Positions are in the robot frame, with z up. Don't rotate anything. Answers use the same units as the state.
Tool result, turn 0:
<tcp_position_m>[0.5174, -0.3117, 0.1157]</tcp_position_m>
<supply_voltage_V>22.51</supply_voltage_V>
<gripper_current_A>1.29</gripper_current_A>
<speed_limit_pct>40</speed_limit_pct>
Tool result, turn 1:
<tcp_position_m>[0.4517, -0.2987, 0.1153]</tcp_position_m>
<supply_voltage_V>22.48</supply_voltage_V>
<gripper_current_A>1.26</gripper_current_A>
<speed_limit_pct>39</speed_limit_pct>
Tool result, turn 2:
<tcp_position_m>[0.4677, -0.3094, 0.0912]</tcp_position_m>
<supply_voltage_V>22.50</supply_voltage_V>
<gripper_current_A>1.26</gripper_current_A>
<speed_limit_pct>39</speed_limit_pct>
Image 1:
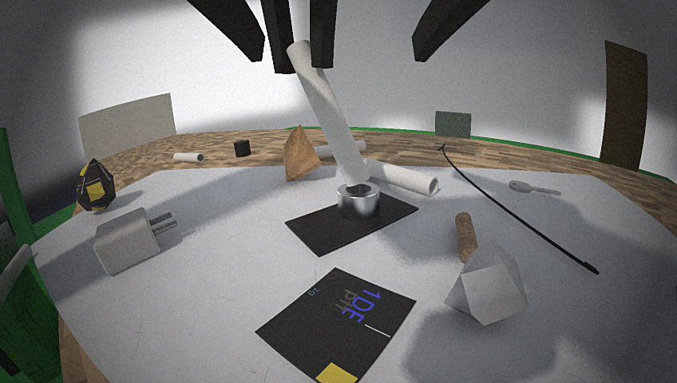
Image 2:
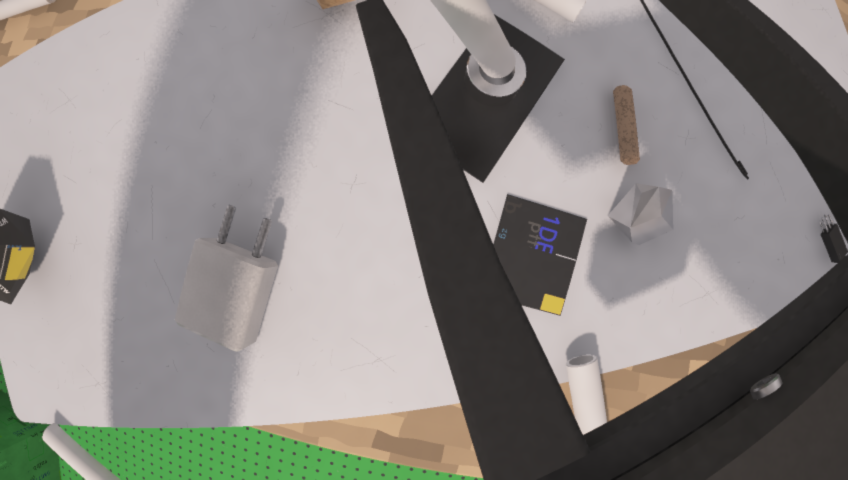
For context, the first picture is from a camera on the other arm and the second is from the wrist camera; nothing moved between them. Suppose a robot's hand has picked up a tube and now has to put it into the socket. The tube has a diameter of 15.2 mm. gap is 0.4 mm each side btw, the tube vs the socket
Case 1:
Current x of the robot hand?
0.4677
